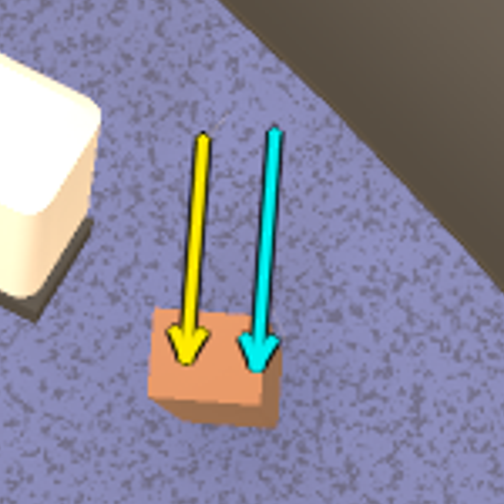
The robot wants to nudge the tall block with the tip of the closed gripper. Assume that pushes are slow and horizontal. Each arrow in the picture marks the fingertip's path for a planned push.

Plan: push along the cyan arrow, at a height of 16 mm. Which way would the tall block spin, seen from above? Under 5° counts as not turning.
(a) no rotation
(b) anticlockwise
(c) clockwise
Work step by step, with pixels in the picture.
The push goes from (274, 132) to (256, 365).
In the picture, it goes mostly down.
The center of mass is at (221, 373). Projected to the push's height, it's at (228, 383).
The push's line passes right of the center of mass.
Pushing down, right of the center of mass, turns it clockwise.
Answer: c
